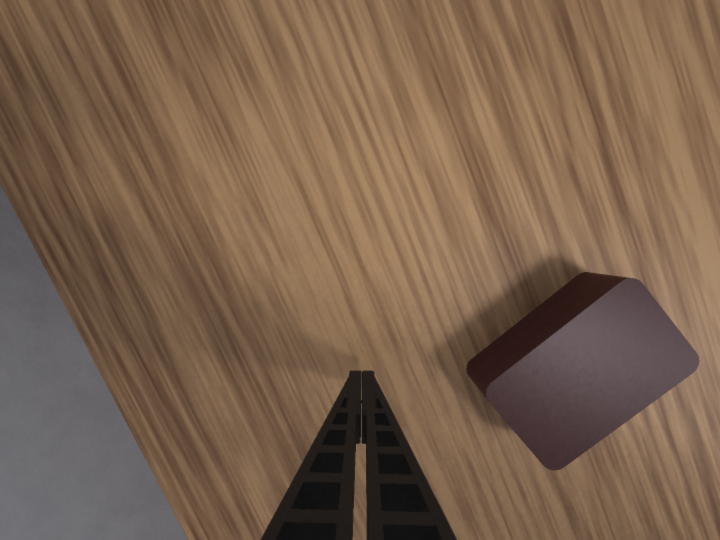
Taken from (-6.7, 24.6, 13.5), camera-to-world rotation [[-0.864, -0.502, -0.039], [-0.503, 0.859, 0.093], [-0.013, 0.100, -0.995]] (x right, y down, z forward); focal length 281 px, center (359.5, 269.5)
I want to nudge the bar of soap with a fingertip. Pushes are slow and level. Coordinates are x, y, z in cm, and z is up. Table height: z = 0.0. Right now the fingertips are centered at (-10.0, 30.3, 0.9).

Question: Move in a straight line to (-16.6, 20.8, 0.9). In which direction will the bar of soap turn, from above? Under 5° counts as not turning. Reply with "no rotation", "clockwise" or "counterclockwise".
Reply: clockwise

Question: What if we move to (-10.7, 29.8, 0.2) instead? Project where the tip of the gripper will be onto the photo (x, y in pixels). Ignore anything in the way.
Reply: (378, 374)
